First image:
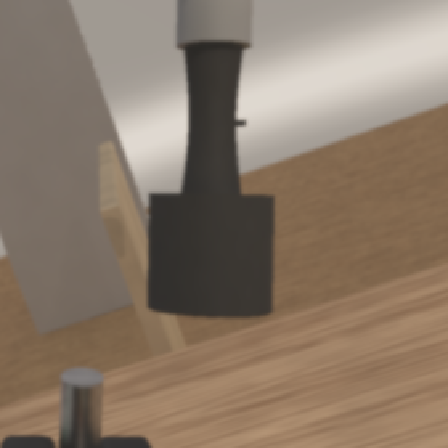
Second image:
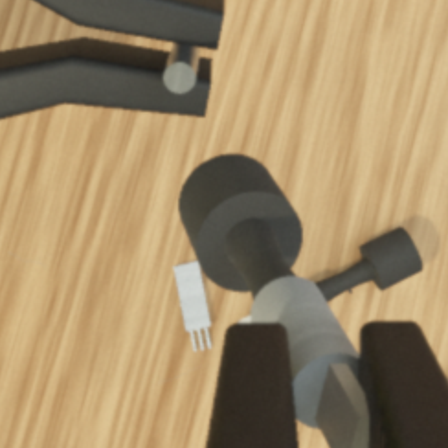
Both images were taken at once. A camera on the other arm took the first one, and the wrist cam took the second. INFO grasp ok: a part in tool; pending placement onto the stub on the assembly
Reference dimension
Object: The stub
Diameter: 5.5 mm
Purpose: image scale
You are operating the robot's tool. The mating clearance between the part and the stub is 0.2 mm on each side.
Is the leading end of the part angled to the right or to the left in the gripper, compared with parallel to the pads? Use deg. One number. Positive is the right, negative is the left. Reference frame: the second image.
-13

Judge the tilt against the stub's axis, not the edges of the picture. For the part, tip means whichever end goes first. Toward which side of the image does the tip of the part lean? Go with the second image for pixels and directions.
Left

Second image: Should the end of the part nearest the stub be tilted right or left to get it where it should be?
right

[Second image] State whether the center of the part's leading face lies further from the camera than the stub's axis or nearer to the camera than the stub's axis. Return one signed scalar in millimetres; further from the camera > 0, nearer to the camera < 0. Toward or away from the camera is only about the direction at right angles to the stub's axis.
+20

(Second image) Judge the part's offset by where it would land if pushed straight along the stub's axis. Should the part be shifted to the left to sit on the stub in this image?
Yes

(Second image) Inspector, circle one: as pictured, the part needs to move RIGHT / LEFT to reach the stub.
Left

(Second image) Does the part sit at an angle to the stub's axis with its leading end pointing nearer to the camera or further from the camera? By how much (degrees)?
1 degree nearer
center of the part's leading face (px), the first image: [208, 310]
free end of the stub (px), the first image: [82, 376]
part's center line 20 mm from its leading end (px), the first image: [211, 168]
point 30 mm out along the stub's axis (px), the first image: [91, 146]
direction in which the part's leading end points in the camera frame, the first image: [-0.02, 1.00, -0.01]
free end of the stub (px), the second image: [179, 78]
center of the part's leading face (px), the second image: [227, 199]
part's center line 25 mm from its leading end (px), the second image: [264, 268]
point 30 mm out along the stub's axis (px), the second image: [167, 133]
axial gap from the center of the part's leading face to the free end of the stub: 5 mm
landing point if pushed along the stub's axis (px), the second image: [227, 189]
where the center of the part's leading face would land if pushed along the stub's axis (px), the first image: [206, 341]

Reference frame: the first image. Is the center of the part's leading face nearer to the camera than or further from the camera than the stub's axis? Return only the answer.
further

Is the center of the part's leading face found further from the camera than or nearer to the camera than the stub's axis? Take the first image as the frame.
further

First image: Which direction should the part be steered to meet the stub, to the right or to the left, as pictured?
It should be steered to the left.
